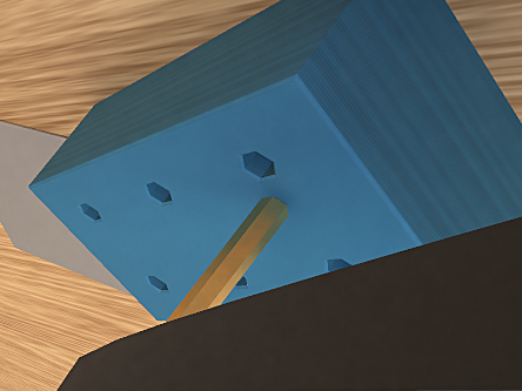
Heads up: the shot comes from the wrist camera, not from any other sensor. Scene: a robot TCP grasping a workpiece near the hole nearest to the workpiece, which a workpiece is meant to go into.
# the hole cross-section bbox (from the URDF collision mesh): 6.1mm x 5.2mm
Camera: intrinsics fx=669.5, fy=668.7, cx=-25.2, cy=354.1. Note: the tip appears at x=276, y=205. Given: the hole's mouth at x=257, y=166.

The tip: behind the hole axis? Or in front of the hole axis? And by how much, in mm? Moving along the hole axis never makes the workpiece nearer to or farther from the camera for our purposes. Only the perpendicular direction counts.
Behind, 4.3 mm
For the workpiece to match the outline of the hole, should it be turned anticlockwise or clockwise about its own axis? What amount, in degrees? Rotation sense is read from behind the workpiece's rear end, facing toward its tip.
0.0°
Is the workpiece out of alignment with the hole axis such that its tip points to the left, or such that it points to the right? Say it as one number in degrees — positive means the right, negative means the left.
1.8
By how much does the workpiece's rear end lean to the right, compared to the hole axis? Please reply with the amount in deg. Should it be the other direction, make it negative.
-1.8
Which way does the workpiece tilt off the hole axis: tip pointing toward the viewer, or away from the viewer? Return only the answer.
Toward
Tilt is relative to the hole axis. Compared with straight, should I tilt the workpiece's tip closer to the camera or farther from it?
Farther from the camera.
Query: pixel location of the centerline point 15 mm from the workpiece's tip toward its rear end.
x=222, y=274
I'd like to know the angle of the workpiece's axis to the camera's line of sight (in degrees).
60.9°
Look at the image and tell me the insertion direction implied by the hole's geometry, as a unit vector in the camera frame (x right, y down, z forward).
[0.61, -0.77, 0.19]
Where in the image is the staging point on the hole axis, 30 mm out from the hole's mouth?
x=154, y=307
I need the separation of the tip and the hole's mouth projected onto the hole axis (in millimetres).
1.3 mm
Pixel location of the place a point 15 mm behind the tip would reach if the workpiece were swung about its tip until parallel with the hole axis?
x=227, y=273
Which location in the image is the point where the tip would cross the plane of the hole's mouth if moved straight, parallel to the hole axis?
x=280, y=199
